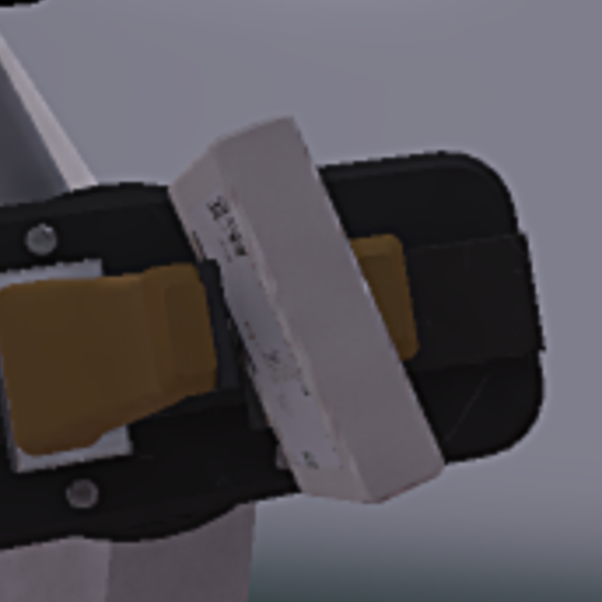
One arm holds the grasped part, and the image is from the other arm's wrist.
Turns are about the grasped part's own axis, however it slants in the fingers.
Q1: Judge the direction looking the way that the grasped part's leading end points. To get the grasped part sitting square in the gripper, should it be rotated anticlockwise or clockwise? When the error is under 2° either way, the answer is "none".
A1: anticlockwise
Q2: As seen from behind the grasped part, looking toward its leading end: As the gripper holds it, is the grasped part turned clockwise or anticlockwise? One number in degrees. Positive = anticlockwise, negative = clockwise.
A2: -14
